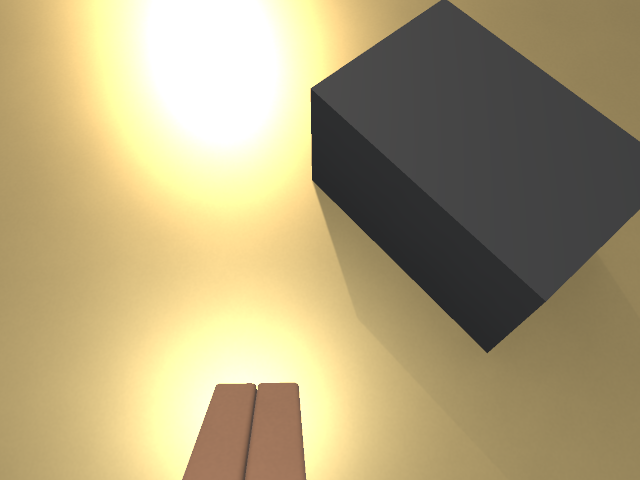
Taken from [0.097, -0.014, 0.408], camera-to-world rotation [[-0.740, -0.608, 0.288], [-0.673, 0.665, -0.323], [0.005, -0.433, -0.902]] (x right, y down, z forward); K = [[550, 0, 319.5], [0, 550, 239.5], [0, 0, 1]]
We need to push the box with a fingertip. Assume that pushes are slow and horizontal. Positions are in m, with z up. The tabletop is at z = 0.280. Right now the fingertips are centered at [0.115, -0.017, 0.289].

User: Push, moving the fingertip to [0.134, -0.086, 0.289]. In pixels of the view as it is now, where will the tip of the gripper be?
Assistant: [397, 166]

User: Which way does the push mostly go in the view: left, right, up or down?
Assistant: up

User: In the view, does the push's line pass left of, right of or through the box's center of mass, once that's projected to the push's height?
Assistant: Left of it

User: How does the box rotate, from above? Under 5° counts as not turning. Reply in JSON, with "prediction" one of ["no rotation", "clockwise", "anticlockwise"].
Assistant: {"prediction": "clockwise"}

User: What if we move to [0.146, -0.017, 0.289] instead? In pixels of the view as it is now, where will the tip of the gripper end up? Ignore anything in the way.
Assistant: [162, 329]

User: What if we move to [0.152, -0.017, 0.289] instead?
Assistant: [144, 311]
